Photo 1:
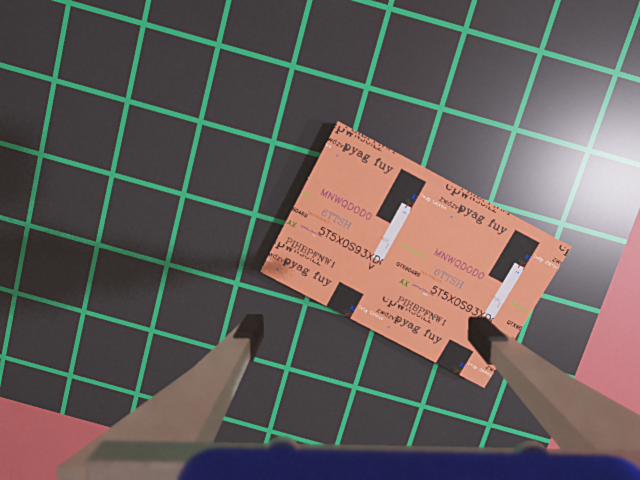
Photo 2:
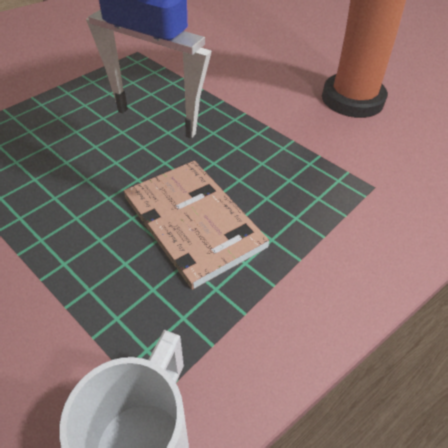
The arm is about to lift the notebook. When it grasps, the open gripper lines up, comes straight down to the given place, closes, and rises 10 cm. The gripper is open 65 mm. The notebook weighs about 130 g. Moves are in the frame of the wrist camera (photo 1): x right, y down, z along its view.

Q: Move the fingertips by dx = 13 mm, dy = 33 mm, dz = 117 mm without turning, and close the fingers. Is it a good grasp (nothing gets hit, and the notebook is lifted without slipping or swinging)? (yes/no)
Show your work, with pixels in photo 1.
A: Open fingertips: (310, 345) and (423, 346)
Their height above the table: 5 mm
Way in: a finger hits the notebook at (436, 345).
Answer: no

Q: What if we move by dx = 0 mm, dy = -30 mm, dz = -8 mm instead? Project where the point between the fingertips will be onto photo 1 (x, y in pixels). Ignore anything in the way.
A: (367, 233)
